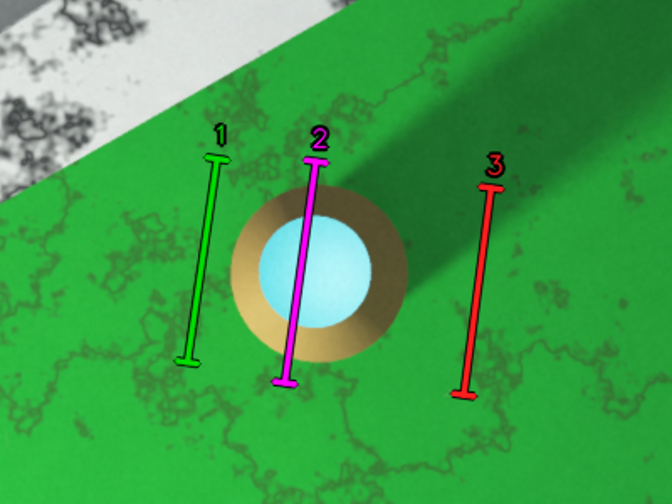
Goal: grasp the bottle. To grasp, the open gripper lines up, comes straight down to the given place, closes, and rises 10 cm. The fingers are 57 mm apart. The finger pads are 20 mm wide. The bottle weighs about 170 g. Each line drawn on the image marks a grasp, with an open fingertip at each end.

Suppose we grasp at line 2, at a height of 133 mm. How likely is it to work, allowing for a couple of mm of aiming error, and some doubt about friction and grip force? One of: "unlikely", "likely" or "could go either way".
likely
